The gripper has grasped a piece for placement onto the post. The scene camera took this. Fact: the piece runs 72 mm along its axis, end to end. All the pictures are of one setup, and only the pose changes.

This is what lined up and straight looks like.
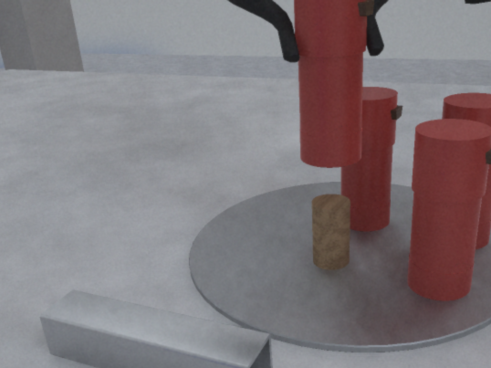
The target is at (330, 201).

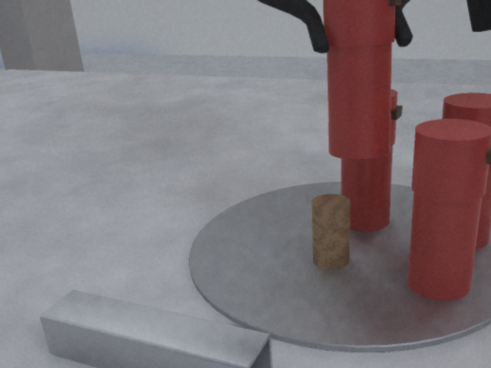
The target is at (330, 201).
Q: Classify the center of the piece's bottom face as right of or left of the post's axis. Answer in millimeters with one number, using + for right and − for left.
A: 12.7
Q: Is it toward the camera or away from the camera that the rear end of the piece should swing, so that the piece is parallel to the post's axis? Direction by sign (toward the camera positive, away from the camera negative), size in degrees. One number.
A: 4
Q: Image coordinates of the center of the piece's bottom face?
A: (359, 151)
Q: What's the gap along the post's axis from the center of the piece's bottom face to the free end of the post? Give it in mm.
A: 23.8 mm

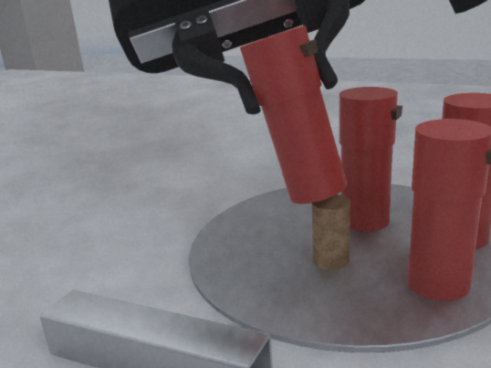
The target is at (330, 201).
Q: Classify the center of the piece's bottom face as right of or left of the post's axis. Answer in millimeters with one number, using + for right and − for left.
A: -5.6
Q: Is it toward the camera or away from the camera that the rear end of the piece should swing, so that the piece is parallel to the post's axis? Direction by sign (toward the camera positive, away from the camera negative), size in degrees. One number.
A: 5
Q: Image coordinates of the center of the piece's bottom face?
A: (318, 191)
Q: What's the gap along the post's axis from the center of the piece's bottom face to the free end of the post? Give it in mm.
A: 5.3 mm

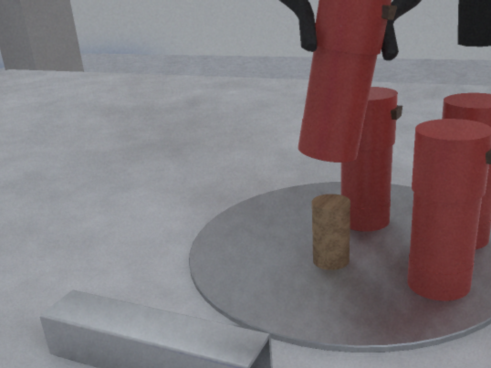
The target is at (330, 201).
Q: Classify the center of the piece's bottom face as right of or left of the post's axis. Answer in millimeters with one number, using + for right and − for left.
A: -1.6
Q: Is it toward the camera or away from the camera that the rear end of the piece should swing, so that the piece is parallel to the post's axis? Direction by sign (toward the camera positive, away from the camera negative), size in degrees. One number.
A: 2
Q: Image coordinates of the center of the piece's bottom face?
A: (327, 152)
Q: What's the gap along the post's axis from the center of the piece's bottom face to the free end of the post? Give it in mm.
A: 22.5 mm

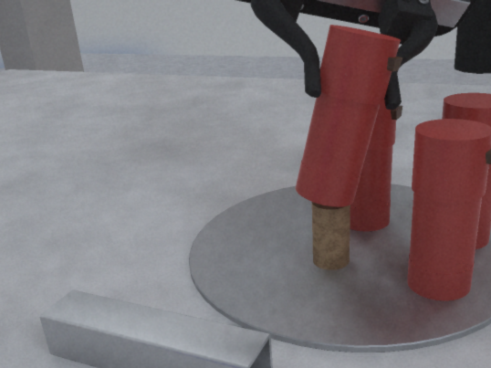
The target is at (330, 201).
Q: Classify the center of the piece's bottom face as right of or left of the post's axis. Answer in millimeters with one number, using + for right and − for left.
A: -3.0
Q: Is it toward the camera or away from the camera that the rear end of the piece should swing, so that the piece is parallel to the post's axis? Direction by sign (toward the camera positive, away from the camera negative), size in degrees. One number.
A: 3
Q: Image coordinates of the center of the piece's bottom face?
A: (324, 194)
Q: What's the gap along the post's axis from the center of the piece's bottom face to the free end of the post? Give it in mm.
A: 5.3 mm

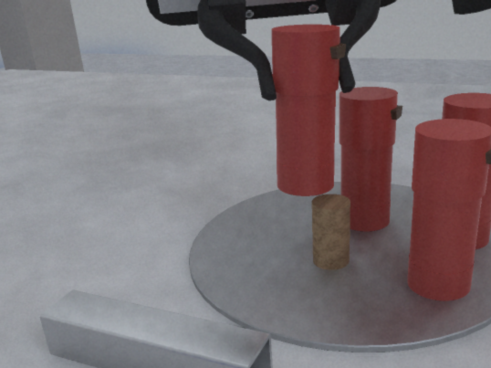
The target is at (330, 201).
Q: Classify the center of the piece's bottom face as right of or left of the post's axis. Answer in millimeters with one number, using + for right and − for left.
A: -12.0
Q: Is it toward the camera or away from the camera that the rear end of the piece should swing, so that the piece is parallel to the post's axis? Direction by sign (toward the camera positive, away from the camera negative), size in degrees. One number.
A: 0
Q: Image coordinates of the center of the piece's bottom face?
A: (305, 185)
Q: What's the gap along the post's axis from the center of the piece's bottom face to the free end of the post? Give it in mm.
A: 4.8 mm

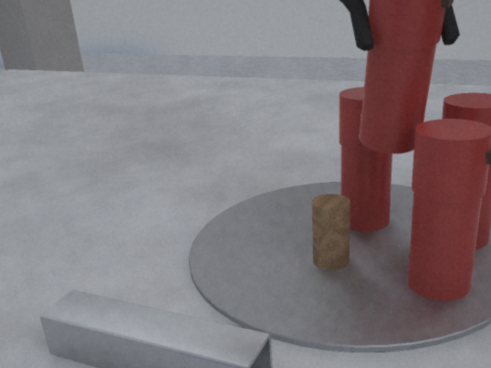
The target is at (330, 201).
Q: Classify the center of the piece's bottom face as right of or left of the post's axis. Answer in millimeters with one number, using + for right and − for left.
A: 26.0
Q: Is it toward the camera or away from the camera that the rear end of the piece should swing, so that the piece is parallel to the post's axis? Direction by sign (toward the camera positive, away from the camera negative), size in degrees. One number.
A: -10
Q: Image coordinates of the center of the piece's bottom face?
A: (389, 139)
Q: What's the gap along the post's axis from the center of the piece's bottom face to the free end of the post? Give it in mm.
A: 27.2 mm

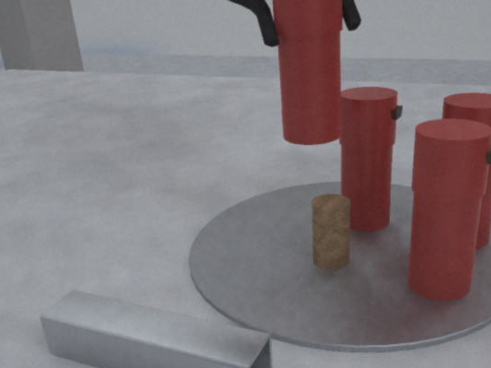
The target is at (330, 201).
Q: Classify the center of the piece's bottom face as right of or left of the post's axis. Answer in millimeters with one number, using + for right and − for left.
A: -8.2
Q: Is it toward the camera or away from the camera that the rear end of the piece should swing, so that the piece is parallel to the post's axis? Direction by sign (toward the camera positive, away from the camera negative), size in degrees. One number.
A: -1
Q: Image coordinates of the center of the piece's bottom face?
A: (312, 135)
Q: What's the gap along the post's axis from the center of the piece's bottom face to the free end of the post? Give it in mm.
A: 28.6 mm
